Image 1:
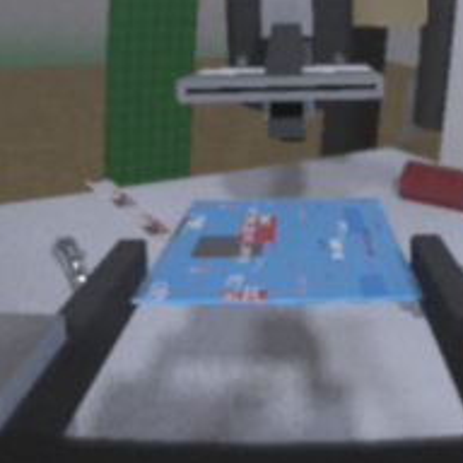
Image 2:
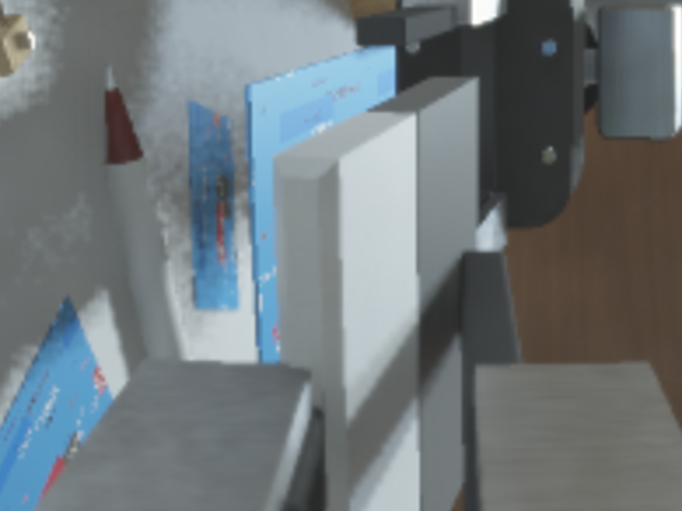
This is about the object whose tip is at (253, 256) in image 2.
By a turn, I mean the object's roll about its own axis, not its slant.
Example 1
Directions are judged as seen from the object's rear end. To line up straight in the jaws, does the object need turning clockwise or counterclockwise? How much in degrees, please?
0°
